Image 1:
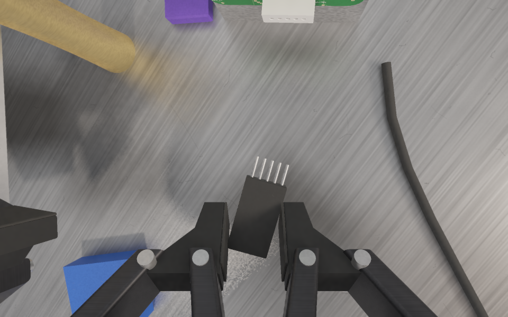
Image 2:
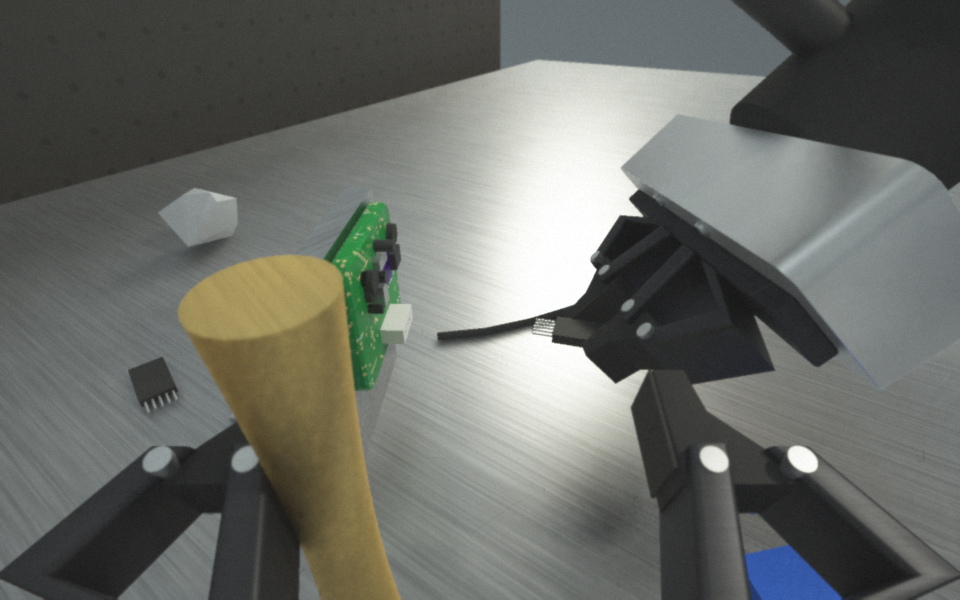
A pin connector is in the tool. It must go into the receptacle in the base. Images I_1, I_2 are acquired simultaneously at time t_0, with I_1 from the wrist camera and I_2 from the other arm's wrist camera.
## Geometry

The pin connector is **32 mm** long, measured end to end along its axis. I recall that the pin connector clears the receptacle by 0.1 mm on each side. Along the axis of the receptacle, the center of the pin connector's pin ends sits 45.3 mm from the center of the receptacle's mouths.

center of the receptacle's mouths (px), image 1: (287, 19)
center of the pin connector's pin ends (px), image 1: (272, 160)
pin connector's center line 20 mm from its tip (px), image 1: (256, 217)
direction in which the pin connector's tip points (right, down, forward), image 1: [0.27, -0.96, -0.11]
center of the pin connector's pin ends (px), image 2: (534, 326)
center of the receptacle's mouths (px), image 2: (408, 323)
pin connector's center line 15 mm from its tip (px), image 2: (576, 332)
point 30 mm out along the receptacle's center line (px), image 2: (490, 325)
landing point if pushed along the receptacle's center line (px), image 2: (407, 323)
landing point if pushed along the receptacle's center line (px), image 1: (284, 17)

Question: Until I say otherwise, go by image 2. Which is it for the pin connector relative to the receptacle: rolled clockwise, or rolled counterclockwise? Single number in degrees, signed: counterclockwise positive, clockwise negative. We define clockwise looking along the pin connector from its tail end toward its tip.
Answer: -9

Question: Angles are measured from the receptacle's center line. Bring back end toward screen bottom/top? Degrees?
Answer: Toward screen top, 8°

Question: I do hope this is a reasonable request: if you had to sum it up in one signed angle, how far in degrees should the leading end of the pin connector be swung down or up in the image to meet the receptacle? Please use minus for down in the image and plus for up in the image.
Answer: -8°

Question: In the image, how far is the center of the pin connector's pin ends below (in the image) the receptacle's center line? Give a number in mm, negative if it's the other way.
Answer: 0.0

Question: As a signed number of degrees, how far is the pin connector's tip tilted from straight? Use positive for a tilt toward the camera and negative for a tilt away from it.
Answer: -9°

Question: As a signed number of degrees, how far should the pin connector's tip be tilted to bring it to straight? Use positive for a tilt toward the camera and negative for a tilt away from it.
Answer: +9°

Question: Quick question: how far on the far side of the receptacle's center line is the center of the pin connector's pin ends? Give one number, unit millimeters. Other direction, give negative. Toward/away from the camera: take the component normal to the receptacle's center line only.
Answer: -1.4

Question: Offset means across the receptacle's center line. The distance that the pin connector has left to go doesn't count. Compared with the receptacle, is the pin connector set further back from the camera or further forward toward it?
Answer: Further forward
